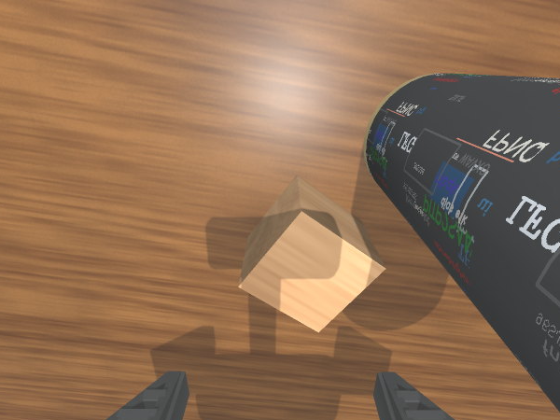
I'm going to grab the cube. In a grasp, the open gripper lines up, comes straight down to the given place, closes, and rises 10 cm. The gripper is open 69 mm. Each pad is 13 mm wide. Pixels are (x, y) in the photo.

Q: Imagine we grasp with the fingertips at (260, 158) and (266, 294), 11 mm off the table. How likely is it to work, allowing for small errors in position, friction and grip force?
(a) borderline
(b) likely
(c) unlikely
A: a
